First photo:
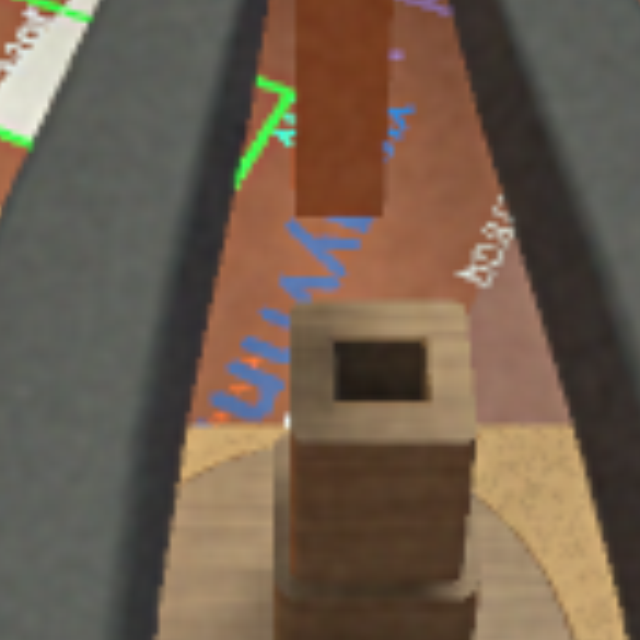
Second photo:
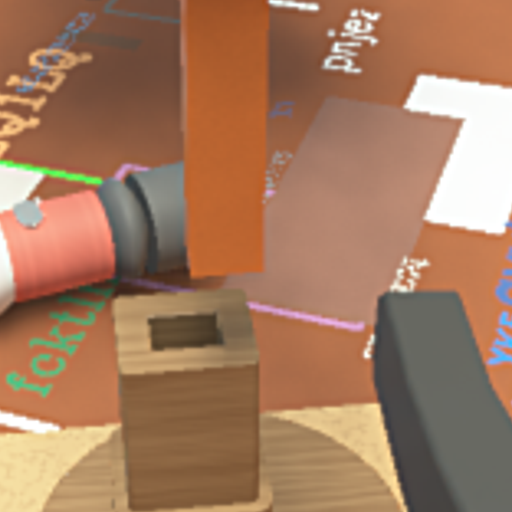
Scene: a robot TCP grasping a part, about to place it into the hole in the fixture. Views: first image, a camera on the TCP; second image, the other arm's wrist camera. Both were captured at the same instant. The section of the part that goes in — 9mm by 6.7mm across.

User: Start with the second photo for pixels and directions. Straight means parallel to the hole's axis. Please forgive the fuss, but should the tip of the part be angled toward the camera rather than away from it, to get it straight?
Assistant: Yes
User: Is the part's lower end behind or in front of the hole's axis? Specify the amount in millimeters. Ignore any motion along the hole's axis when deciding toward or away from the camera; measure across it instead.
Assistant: 7.6 mm in front
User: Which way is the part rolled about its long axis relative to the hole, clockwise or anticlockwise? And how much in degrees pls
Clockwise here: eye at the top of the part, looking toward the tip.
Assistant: 0.0°
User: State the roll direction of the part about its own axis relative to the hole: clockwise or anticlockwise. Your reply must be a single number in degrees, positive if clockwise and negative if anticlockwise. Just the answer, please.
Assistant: 0.0
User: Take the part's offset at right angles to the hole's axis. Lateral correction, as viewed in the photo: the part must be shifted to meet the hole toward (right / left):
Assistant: Left
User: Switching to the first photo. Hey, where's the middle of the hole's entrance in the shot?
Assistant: (381, 368)
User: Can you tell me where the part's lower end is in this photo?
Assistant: (338, 192)
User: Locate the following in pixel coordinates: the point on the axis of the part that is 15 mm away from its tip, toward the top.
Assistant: (340, 86)
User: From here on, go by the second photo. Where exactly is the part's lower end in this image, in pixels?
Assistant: (224, 257)
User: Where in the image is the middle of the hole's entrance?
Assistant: (184, 329)
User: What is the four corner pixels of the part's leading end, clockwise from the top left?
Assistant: (185, 243), (256, 237), (263, 271), (191, 277)
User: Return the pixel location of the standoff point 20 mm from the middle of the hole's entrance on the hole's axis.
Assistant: (180, 211)
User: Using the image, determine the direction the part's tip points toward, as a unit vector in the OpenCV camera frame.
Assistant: [0.04, 0.75, 0.66]
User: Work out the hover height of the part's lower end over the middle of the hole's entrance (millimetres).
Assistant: 18.2
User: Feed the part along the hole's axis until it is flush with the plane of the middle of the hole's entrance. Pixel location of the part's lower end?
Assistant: (225, 365)
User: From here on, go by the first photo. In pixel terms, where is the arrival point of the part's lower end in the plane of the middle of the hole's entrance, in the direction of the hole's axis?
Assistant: (335, 302)
